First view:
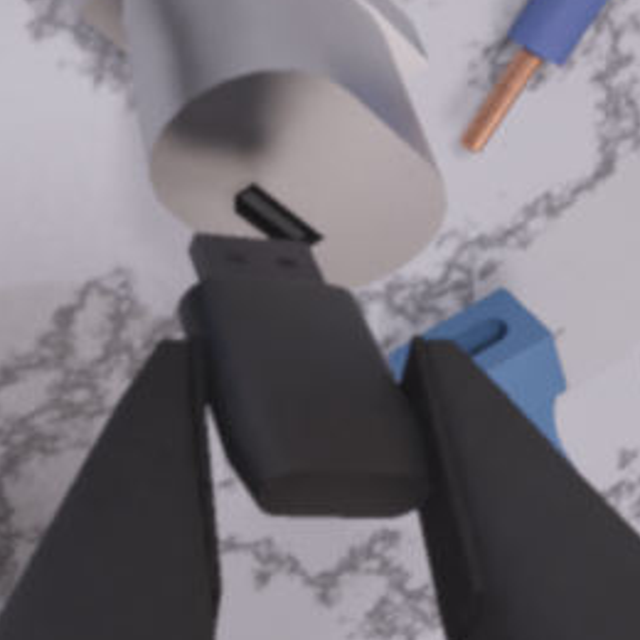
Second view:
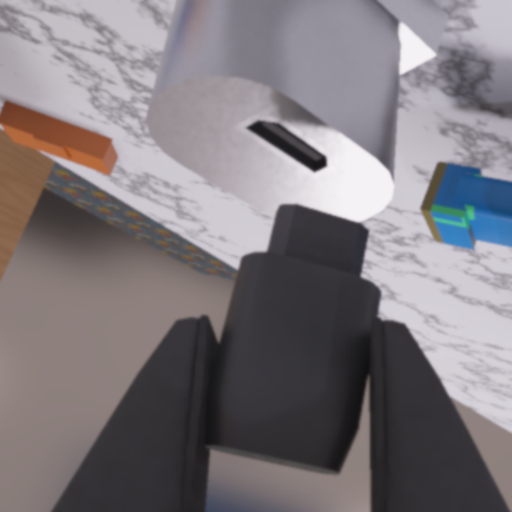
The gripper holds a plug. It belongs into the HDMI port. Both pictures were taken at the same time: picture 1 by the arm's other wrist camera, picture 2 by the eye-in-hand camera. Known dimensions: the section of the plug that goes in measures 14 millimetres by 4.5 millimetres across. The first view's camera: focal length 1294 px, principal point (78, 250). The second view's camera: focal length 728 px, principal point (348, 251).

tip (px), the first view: (244, 250)
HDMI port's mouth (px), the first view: (274, 220)
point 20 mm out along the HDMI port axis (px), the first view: (307, 347)
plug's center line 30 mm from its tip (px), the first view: (327, 452)
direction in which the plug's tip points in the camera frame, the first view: [-0.17, -0.65, 0.74]
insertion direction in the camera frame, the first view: [-0.08, -0.72, 0.69]
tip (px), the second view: (324, 217)
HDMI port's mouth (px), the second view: (292, 145)
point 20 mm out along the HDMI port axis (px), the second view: (275, 265)
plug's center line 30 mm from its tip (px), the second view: (282, 419)
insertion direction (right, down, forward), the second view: [0.08, -0.88, 0.47]
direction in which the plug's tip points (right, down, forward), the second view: [0.17, -0.90, 0.39]
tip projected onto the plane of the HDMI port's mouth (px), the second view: (330, 166)
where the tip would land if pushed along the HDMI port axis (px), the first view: (231, 195)

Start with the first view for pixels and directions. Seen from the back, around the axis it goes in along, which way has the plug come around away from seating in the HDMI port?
Counterclockwise

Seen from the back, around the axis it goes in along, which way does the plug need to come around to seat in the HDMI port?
Clockwise

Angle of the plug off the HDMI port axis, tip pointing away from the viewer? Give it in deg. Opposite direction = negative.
+3.4

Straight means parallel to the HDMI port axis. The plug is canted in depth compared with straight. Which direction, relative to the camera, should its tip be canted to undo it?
Toward the camera

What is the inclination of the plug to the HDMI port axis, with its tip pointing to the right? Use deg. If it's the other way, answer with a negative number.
-6.5

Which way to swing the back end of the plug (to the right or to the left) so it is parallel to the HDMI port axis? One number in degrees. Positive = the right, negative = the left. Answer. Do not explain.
-6.5

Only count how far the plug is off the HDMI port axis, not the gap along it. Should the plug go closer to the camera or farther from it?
Farther

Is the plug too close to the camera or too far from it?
Too close

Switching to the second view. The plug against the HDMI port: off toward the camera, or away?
away
